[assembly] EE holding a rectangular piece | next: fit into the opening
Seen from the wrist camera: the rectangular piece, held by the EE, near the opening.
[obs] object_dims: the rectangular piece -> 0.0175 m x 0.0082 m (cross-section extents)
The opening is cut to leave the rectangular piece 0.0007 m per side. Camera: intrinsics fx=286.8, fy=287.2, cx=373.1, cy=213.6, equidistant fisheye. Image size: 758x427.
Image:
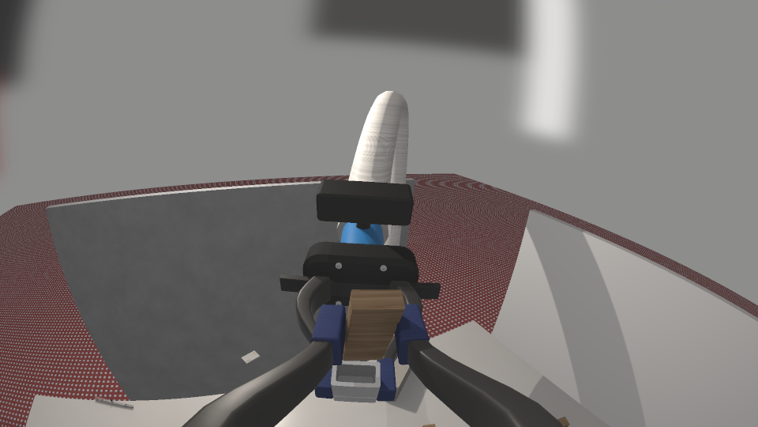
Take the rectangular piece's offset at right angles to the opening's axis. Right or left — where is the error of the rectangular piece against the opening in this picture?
Right

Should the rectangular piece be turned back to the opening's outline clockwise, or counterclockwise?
clockwise

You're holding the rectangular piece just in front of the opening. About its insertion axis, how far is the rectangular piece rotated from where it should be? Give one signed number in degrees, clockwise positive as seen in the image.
-7°

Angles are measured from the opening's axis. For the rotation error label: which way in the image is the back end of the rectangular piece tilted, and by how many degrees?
Right, 5°

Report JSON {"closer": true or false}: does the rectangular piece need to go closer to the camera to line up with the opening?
{"closer": true}

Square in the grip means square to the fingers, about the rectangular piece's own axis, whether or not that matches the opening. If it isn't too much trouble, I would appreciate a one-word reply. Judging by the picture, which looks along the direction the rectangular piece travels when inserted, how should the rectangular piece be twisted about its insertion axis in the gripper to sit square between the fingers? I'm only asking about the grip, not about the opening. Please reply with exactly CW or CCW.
CW
